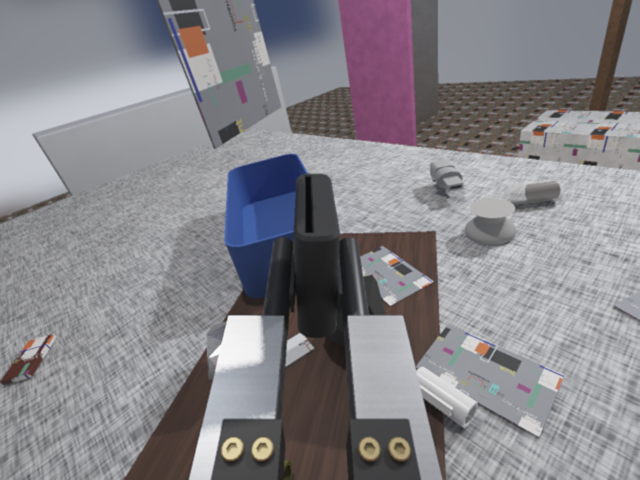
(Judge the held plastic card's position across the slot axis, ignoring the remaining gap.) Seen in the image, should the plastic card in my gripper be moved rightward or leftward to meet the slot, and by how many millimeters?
Rightward, 22 mm

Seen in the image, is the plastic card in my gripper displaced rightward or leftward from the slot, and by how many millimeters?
Leftward, 22 mm

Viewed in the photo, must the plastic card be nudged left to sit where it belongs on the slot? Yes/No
No

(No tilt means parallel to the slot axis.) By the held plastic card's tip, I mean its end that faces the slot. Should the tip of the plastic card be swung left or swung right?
It should be swung left.

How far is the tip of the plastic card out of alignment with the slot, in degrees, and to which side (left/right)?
12 degrees, right

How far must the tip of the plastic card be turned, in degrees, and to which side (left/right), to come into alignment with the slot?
12 degrees, left

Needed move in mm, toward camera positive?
11 mm

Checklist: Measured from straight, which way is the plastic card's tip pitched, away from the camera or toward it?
The tip is pitched 2° toward the camera.
